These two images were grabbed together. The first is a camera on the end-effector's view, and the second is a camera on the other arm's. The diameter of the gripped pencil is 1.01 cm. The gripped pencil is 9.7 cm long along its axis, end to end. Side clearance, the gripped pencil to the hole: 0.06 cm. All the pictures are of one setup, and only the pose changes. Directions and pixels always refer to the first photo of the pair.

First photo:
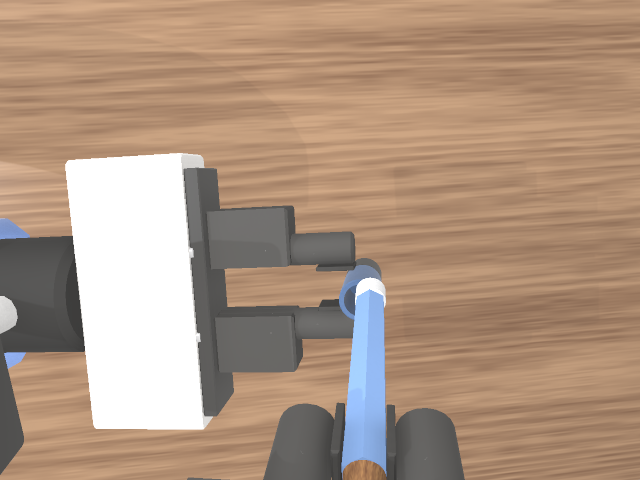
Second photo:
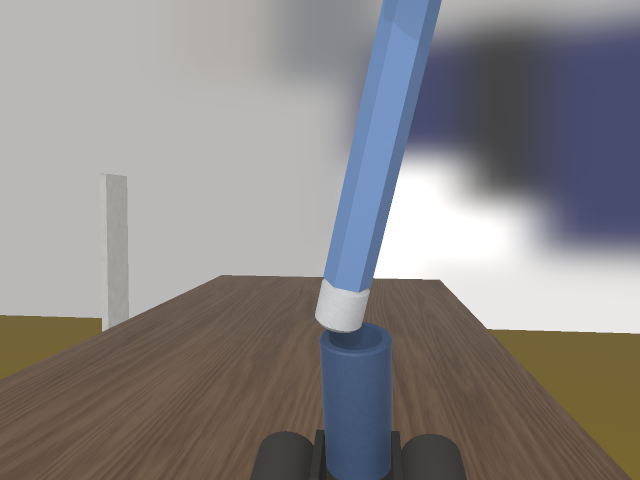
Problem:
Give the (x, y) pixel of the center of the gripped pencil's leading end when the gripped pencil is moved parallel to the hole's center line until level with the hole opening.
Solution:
(370, 289)

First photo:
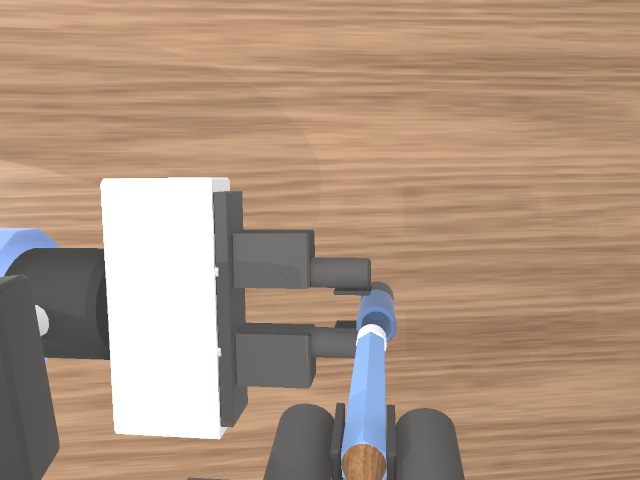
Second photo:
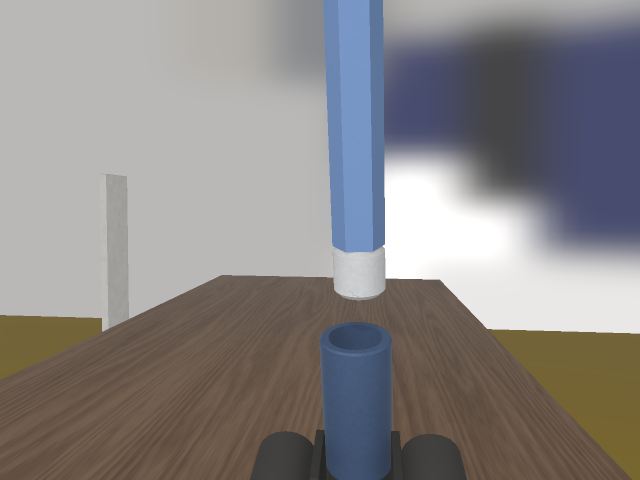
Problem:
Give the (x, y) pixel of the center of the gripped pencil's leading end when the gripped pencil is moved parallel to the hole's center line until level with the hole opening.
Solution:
(372, 329)

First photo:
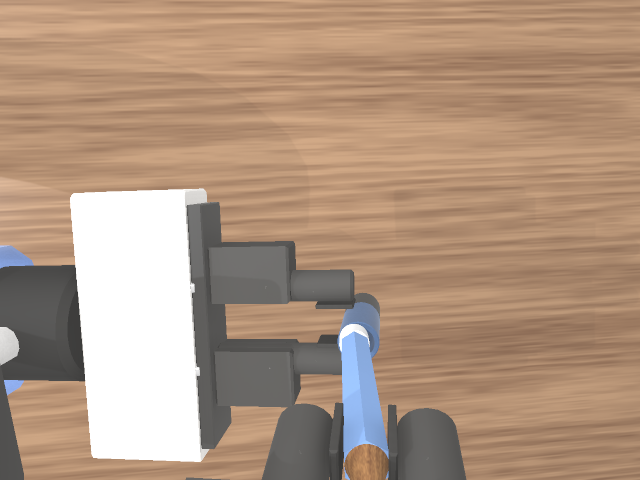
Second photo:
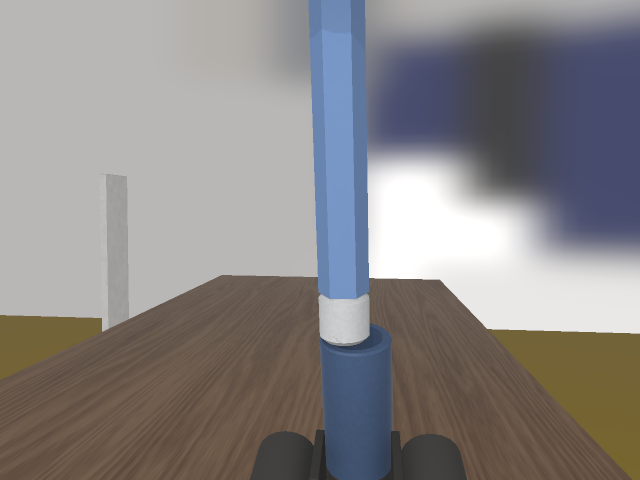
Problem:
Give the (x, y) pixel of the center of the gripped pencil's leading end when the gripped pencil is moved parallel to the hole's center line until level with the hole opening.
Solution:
(353, 336)

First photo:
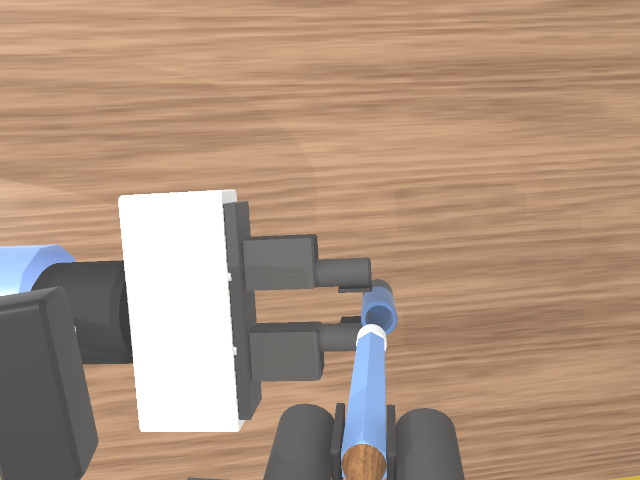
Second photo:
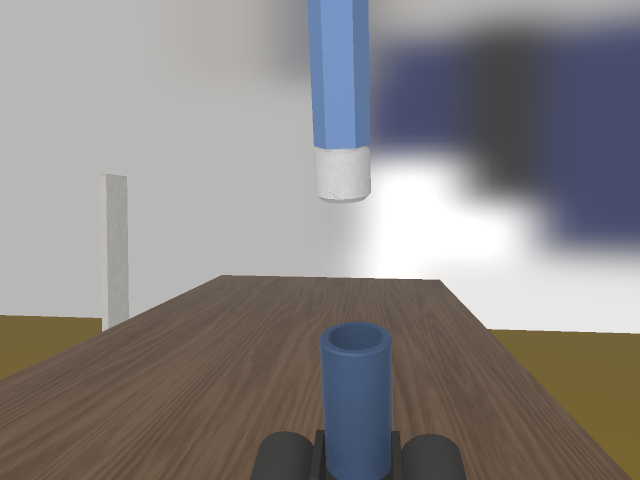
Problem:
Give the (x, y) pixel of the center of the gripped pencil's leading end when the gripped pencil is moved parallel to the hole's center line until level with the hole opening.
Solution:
(371, 315)

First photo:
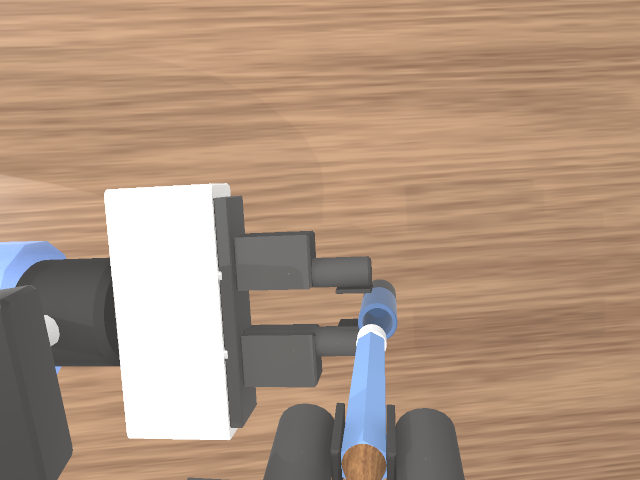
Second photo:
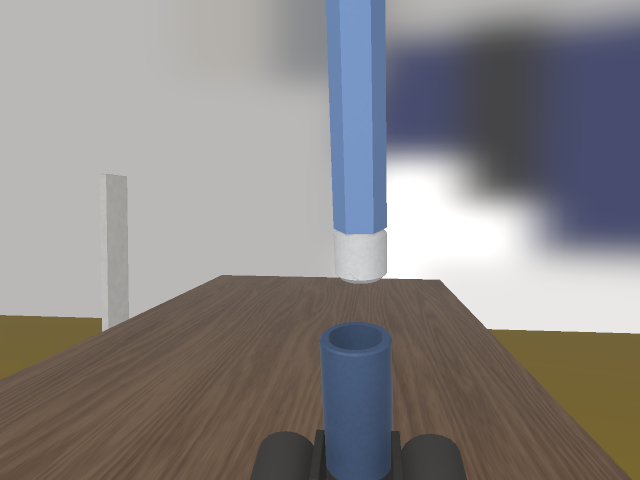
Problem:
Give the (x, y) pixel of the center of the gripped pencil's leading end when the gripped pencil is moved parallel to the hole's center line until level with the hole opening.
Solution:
(373, 326)
